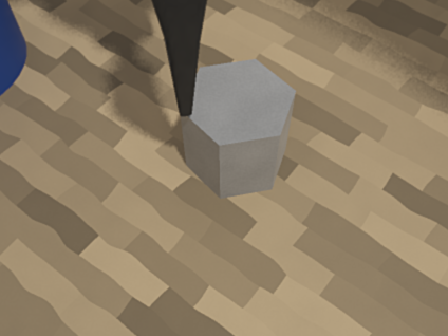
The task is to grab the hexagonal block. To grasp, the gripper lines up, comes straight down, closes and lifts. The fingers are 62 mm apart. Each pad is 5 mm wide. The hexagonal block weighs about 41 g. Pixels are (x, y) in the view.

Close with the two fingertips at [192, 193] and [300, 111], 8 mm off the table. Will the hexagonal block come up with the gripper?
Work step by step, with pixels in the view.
Way in: clear.
The fingers overlap it by 28 mm from their tips.
Width at the pads: 37 mm
Once gripped, the pads press on it head-on.
Weight: about 41 g
Center of mass: [237, 130], 5 mm horizontally from the middle of where it's gripped
The pads can hold that.
Answer: Yes.
